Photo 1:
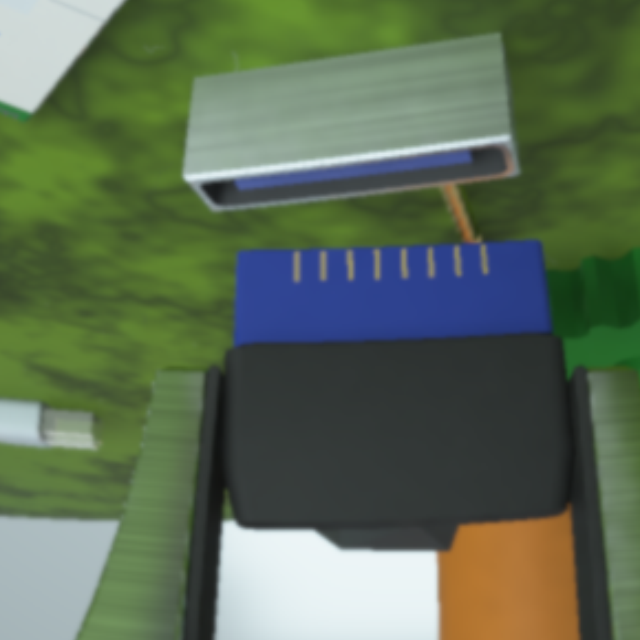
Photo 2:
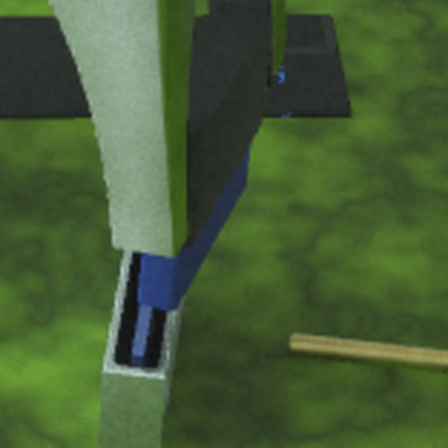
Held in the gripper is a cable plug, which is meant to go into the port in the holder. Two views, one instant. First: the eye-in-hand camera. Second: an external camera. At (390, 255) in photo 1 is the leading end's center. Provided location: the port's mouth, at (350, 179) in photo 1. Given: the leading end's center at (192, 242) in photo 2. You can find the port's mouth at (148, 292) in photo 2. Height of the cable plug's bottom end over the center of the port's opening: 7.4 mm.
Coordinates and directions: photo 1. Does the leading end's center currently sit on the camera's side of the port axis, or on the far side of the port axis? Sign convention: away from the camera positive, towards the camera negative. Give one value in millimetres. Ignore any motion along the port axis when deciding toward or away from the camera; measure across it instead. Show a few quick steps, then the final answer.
Photo 1: leading end at (390, 255), port at (350, 179)
Photo 2: leading end at (192, 242), port at (148, 292)
Let g be the gap along the axis, d the offset away from photo 1's camera, and s the offset to the right in photo 1
s ≈ 4.4 mm
In photo 1 it looks 8.7 mm out along the axis: 0.88 g + 0.47 d - 0.01 s = 8.7
In photo 2 it looks 5.9 mm across the axis (right is positive): 0.96 d + 0.3 s = 5.9
Solving: g = 7.4 mm, d = 4.8 mm
Answer: 4.8
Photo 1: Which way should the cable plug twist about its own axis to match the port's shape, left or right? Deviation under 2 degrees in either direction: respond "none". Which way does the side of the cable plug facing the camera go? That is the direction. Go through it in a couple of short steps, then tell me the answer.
Across its leading end, its midline runs from (239, 259) to (539, 248)
Matched to the port, that would run from (247, 271) to (540, 234)
So it's rolled about 13° right
Answer: left
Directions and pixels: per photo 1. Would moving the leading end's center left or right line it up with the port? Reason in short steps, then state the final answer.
Leading end at (390, 255), port at (350, 179)
Gap along the axis ≈ 7.4 mm
Pushed straight in, it lands at (388, 198)
Its miss has a component of 38.1 px right
Scale that way ≈ 8.63 px/mm
Offset = 38.1 / 8.63 = 4.4 mm
Answer: left
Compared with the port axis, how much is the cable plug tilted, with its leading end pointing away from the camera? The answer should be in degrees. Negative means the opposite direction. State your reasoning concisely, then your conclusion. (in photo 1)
Leading end at (390, 255)
30 mm back along its center line: (401, 516)
If it were straight, that would be at (395, 516)
The difference has a component of 0.4 px away from the camera
At about 1.32 px/mm, that's 0.4 / 1.32 = 0.3 mm
Its back end leans asin(0.3 / 30) = 1° that way, so its leading end points towards the camera
Answer: -1
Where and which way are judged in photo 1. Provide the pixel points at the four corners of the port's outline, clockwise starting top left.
(196, 182), (501, 145), (508, 173), (217, 207)
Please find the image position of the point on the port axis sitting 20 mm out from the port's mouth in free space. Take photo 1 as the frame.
(350, 346)
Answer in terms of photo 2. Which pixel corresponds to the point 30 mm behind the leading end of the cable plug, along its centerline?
(210, 71)
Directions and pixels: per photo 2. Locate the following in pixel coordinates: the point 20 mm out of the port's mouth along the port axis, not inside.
(156, 181)
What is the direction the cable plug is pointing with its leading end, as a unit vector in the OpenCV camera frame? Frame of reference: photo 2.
[-0.02, 0.80, 0.60]
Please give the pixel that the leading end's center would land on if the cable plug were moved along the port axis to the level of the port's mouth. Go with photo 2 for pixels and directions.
(189, 283)
